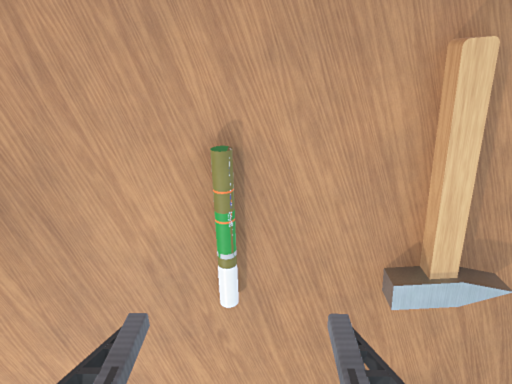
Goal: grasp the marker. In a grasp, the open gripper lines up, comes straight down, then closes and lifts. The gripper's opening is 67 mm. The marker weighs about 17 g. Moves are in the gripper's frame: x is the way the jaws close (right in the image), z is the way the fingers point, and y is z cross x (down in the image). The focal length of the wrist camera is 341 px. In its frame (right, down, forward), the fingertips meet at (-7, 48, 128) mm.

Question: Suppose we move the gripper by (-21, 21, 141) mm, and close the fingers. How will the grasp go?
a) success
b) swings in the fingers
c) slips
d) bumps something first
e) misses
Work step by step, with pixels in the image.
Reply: Open fingertips: (182, 207) and (267, 206)
Their height above the table: 8 mm
Way in: clear.
The fingers overlap it by 8 mm from their tips.
Width at the pads: 15 mm
Once gripped, the pads press on it about 5° from head-on.
Weight: about 17 g
Center of mass: (225, 232), 23 mm horizontally from the middle of where it's gripped
The pads can hold that.
Answer: a
